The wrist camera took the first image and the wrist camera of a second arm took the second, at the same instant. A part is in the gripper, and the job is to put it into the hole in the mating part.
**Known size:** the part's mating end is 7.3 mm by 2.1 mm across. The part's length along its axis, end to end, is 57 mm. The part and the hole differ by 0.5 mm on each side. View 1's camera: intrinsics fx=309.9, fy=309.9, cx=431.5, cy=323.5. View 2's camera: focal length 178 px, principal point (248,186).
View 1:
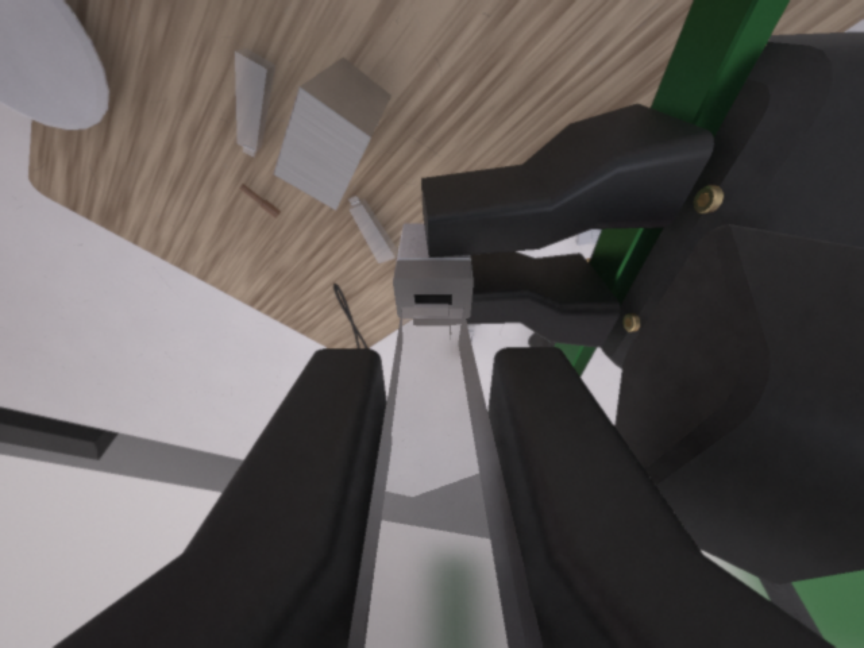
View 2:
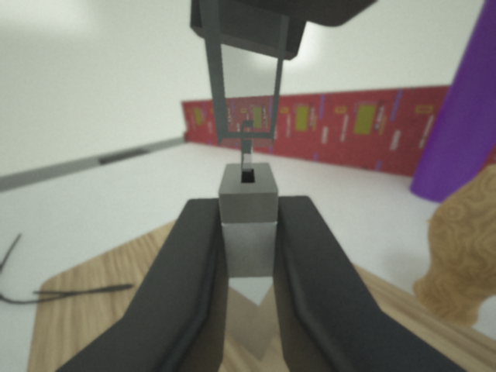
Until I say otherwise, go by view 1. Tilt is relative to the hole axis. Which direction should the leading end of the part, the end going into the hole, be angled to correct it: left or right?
right
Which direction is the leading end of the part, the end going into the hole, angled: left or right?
left
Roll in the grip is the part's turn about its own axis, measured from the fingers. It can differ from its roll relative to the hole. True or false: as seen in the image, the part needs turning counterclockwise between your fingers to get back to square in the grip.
True
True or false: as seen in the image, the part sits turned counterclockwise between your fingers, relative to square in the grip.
False
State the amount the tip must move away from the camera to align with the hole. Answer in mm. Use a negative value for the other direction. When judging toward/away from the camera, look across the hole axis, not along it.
-0.1
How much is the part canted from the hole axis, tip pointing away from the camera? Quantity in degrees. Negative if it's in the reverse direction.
2
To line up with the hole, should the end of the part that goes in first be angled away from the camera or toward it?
toward
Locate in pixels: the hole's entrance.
(433,299)
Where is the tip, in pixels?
(431,307)
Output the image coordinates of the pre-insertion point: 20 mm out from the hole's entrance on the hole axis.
(430,376)
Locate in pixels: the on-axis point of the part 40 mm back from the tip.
(437,526)
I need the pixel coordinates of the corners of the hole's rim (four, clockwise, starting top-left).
(413,294), (452,294), (452,304), (414,304)
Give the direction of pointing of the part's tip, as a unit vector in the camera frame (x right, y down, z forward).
[-0.02, -0.69, 0.72]
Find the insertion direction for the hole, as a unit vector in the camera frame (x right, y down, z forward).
[0.03, -0.72, 0.70]
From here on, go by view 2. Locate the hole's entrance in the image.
(247,175)
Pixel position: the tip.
(247,164)
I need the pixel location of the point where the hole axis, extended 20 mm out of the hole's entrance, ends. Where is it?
(244,69)
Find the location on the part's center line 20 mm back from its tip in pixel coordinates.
(247,52)
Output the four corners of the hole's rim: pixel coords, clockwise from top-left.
(241,168), (253,168), (255,183), (240,183)
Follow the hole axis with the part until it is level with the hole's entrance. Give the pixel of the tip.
(247,174)
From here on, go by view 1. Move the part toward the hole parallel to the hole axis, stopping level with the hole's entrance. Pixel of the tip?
(431,300)
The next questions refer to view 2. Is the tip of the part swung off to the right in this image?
No.
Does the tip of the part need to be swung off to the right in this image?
Yes.
